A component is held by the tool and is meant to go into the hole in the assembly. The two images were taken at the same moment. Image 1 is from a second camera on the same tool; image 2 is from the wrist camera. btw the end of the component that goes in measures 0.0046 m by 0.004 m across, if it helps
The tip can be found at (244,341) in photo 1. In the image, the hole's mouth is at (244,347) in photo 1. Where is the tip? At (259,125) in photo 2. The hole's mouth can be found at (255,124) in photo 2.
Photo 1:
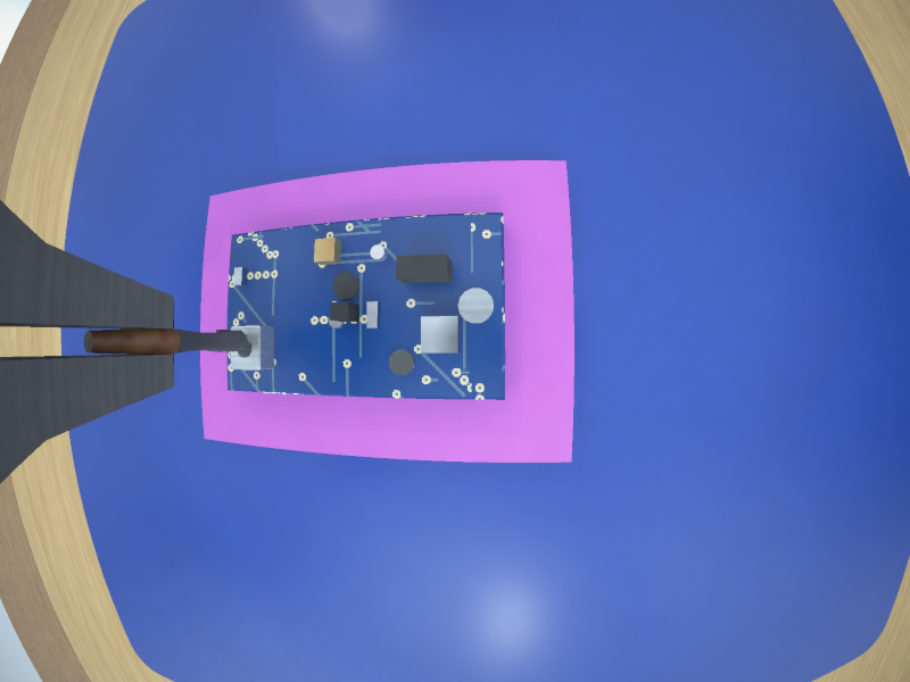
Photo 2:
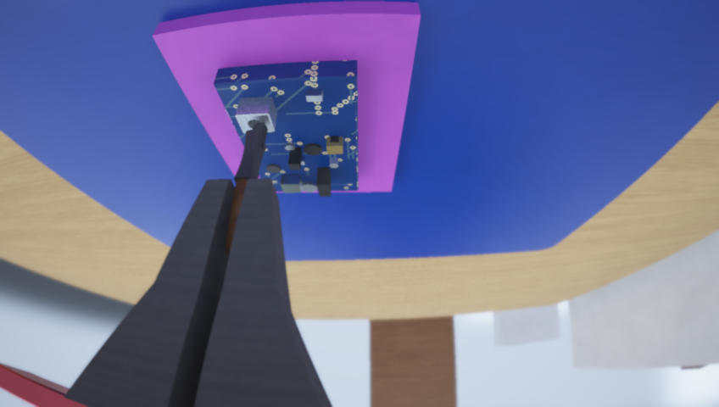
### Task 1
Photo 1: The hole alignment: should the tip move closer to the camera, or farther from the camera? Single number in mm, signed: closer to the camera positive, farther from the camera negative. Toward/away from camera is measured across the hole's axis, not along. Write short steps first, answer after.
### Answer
Photo 1: tip at (244,341), hole at (244,347)
Photo 2: tip at (259,125), hole at (255,124)
Let g be the gap along the axis, d the offset away from photo 1's camera, and s the offset downward in photo 1
s ≈ -1.5 mm
In photo 1 it looks -0.1 mm out along the axis: 0.59 g + 0.81 d + 0.01 s = -0.1
In photo 2 it looks 0.2 mm out along the axis: 0.82 g - 0.54 d + 0.2 s = 0.2
Solving: g = 0.4 mm, d = -0.4 mm
Final answer: -0.4

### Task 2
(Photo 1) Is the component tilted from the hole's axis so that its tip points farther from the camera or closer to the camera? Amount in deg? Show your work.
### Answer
Tip at (244,341)
30 mm back along its center line: (139,341)
If it were straight, that would be at (152,340)
The difference has a component of 14.7 px farther from the camera
At about 3.25 px/mm, that's 14.7 / 3.25 = 4.5 mm
Its back end leans asin(4.5 / 30) = 9° that way, so its tip points closer to the camera
Final answer: 9° closer

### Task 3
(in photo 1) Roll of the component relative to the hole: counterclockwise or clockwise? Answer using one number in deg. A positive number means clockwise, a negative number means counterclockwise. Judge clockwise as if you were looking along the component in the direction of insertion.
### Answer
-2

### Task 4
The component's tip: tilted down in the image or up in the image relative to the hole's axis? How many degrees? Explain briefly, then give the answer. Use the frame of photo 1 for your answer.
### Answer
Tip at (244,341)
30 mm back along its center line: (139,341)
If it were straight, that would be at (152,340)
The difference has a component of 1.0 px down in the image
At about 5.52 px/mm, that's 1.0 / 5.52 = 0.2 mm
Its back end leans asin(0.2 / 30) = 0° that way
Final answer: 0°

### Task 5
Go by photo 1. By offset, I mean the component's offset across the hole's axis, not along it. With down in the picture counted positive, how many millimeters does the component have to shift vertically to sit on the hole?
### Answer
1.5 mm

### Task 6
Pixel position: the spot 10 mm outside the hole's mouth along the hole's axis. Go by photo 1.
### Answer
(218,348)

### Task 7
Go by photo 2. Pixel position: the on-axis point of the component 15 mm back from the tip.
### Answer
(250,165)

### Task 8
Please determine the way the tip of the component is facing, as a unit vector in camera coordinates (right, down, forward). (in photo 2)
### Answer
[0.00, -0.84, 0.54]

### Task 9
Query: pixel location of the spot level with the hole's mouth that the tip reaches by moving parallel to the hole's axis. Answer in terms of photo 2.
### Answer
(260,125)

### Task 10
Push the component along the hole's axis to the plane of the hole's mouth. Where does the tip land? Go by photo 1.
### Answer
(245,341)
